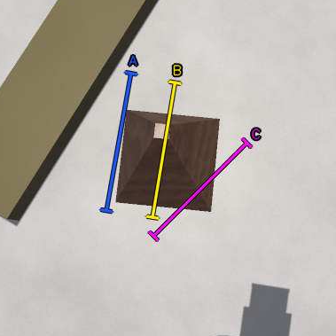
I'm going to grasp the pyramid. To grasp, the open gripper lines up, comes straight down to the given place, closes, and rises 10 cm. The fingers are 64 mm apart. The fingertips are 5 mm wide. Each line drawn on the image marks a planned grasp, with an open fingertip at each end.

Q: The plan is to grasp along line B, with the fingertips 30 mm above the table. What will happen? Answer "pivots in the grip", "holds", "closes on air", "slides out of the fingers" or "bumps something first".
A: holds
